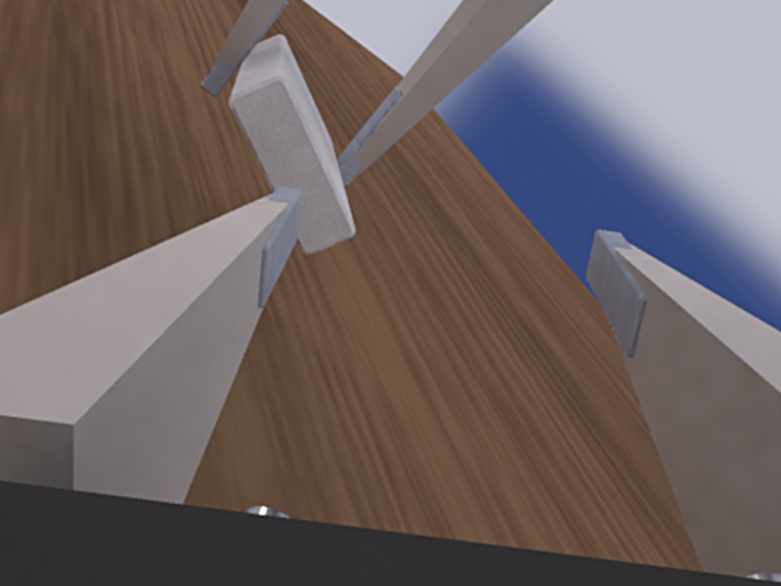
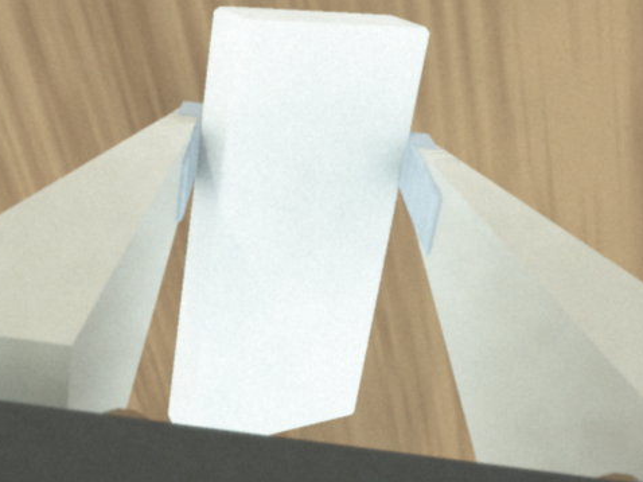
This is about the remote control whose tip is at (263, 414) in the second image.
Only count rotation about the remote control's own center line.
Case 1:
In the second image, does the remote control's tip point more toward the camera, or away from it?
away
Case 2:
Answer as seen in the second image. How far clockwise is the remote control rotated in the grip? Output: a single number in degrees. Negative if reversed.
-28.2
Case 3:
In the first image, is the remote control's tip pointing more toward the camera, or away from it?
toward
